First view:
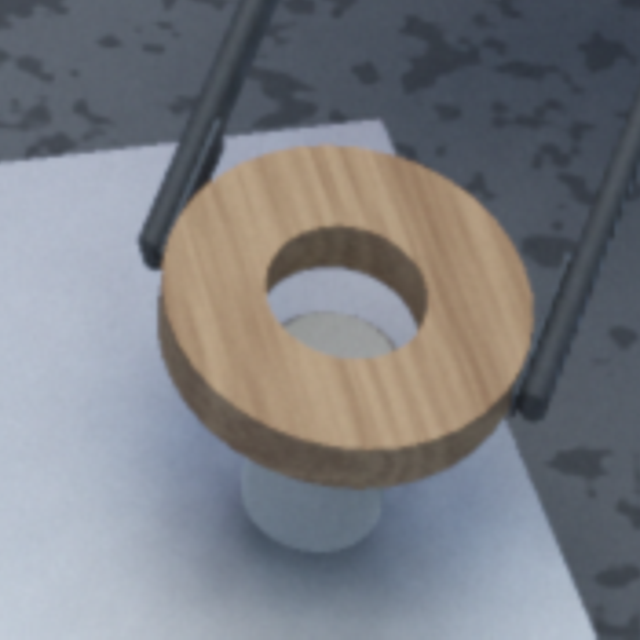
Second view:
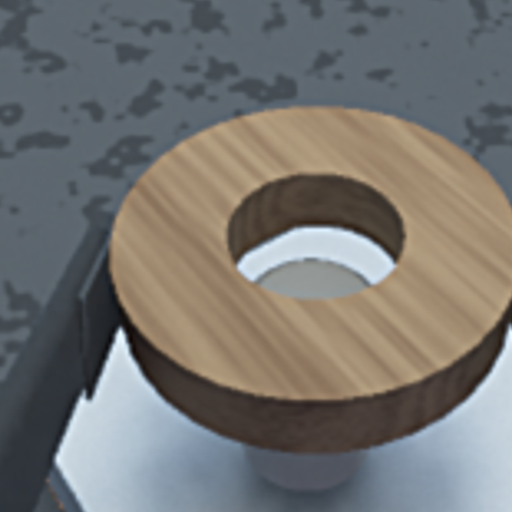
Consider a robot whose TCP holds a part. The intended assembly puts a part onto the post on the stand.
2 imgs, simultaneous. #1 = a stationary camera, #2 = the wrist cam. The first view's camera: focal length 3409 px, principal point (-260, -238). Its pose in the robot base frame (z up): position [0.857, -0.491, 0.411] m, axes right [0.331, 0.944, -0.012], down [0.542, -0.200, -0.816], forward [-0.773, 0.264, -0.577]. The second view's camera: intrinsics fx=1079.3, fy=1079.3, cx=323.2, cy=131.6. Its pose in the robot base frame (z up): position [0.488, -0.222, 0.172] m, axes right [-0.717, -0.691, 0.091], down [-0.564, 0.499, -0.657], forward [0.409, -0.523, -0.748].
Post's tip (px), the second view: (313, 309)
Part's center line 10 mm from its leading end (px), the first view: (346, 294)
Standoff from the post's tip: 5 mm
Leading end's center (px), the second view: (316, 287)
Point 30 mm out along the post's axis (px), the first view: (358, 223)
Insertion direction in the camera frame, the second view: [-0.04, 0.71, 0.70]

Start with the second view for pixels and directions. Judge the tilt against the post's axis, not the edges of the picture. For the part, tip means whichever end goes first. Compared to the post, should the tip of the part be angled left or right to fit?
Left.
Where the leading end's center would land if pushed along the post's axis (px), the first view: (333, 356)
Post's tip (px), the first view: (335, 357)
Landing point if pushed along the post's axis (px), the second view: (315, 310)

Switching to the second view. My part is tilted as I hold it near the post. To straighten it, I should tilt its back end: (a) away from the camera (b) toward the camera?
b
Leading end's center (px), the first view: (337, 333)
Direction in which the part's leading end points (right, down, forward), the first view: [0.00, 0.70, 0.72]

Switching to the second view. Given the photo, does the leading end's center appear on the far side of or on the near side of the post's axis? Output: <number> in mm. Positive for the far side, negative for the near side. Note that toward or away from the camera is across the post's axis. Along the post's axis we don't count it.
0
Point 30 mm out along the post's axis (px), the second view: (321, 164)

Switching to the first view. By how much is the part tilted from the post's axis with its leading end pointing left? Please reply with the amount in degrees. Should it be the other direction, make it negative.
+1
